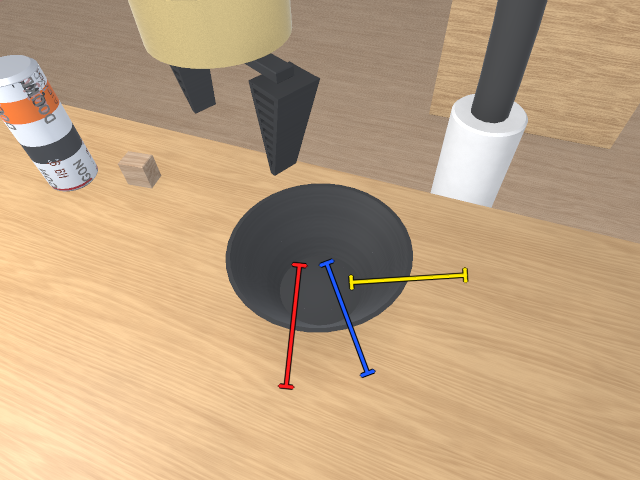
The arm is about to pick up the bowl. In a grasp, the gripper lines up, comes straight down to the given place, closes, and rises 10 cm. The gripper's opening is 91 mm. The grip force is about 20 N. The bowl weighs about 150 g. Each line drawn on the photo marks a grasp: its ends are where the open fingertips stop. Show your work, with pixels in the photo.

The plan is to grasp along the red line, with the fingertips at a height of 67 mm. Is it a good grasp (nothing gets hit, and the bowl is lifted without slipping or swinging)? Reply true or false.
Open fingertips: (286, 386) and (299, 265)
Way in: clear.
Between the pads: nothing. They close 3 mm short of it.
Answer: false
